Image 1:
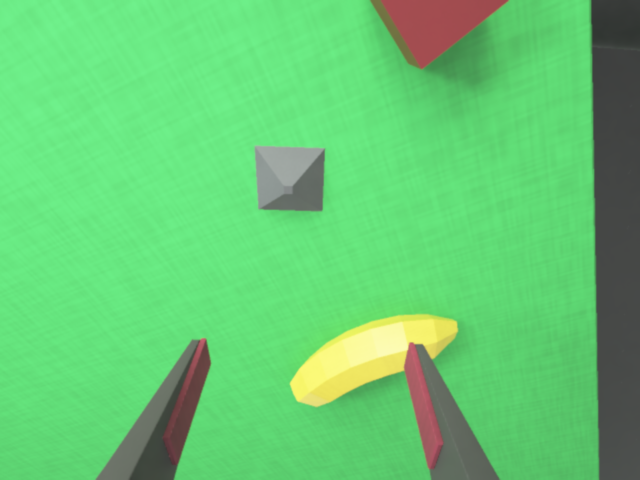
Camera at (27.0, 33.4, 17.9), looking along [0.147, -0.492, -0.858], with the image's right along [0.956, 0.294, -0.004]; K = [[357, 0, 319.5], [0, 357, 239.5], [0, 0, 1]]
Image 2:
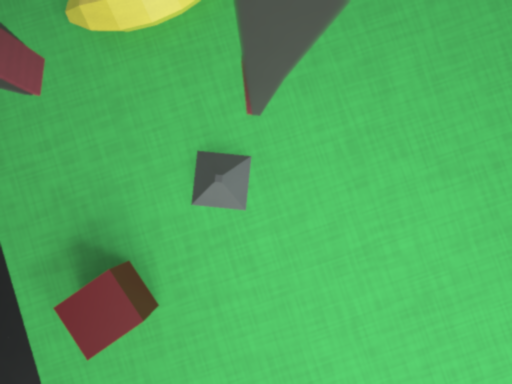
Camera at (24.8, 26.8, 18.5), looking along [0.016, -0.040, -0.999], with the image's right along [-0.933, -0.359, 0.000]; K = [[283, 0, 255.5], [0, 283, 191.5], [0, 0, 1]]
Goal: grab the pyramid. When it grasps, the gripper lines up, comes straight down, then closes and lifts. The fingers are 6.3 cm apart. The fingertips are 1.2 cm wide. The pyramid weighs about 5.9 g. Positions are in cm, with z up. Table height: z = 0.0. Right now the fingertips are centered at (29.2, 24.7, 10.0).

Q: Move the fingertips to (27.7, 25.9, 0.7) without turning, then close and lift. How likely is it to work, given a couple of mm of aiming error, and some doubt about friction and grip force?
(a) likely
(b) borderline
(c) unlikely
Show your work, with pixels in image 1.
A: Open fingertips: (232, 189) and (353, 192)
Their height above the table: 0.7 cm
Way in: clear.
The fingers overlap it by 0.6 cm from their tips.
They meet a corner or a slope.
That's too steep for friction to hold.
Answer: c
